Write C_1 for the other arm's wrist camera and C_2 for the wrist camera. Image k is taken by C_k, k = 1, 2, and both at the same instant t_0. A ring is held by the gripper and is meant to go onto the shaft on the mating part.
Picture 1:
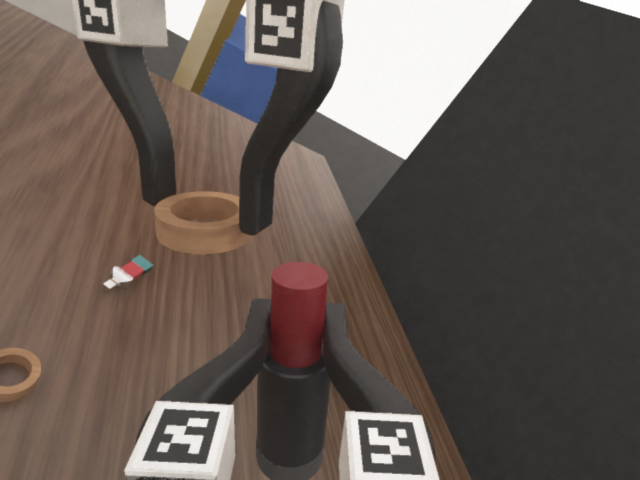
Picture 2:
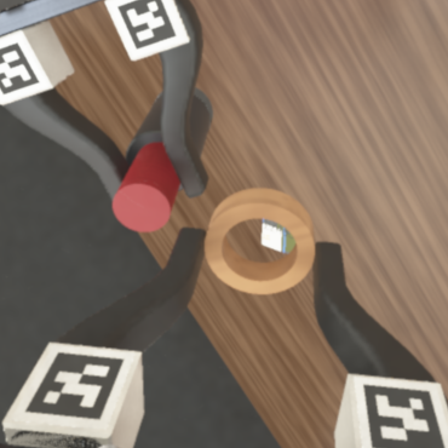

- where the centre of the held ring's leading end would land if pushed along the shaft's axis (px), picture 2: (261, 223)
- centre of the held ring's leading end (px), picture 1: (205, 232)
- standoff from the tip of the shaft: 0.0047 m
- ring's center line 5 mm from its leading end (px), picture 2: (260, 243)
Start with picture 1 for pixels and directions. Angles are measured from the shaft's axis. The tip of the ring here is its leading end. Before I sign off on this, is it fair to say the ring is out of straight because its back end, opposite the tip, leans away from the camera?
No
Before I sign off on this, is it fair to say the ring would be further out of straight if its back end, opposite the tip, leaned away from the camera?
No
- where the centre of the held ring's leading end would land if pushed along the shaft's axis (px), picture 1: (206, 245)
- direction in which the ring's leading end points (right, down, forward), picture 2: [0.05, -0.44, 0.90]
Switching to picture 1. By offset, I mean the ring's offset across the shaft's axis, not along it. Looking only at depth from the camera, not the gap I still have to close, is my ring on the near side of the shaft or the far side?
It's on the far side.
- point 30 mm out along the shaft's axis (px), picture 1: (305, 176)
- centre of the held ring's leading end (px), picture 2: (261, 233)
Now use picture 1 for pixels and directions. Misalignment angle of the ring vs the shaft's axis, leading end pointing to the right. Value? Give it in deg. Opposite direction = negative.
-1
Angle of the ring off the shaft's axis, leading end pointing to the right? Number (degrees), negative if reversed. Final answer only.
-1
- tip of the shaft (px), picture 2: (141, 208)
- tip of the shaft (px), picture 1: (300, 274)
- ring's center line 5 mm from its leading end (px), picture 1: (205, 218)
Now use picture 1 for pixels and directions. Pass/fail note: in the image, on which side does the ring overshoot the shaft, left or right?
Left
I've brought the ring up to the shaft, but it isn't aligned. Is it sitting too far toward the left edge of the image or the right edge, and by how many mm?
The left edge, 29.0 mm
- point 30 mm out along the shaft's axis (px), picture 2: (111, 277)
